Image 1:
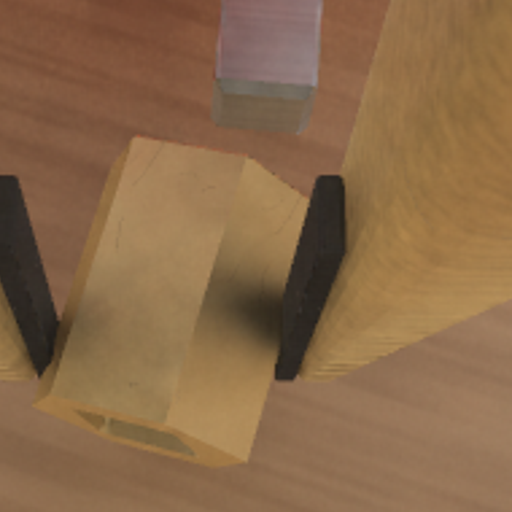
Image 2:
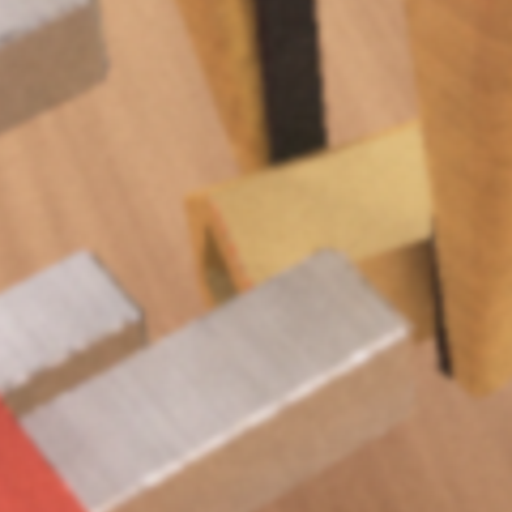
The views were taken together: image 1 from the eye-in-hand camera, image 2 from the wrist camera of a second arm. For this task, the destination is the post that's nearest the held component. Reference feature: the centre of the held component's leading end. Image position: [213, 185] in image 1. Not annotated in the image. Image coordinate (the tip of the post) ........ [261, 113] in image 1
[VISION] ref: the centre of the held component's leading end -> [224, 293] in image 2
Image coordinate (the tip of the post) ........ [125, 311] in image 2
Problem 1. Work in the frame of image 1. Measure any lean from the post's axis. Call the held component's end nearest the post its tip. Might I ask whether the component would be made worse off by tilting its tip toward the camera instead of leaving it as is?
Yes
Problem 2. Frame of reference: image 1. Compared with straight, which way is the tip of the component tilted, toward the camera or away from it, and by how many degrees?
Toward the camera, 2°
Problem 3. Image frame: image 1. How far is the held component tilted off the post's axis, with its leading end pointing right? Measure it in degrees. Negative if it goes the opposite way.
11
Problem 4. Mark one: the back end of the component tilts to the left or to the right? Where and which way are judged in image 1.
left
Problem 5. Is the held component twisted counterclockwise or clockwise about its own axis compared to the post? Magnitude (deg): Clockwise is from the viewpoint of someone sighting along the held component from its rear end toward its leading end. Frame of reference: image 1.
counterclockwise, 15 deg
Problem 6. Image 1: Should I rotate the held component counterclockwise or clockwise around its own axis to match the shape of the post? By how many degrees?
clockwise, 15 deg
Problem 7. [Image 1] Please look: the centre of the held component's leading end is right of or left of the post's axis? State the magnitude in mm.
left, 3.9 mm
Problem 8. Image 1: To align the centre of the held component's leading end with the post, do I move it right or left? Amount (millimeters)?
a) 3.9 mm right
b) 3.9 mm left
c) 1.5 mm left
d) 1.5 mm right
a
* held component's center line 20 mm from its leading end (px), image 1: [150, 388]
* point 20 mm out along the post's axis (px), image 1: [244, 317]
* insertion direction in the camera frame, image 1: [0.09, -0.96, 0.25]
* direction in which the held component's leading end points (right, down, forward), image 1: [0.29, -0.93, 0.21]
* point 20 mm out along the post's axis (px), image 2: [316, 205]
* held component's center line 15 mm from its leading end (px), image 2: [382, 240]
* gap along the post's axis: 7.7 mm
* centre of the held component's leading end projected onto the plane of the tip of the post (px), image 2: [148, 336]
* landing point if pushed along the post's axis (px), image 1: [220, 108]
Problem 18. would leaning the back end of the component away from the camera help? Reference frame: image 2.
yes
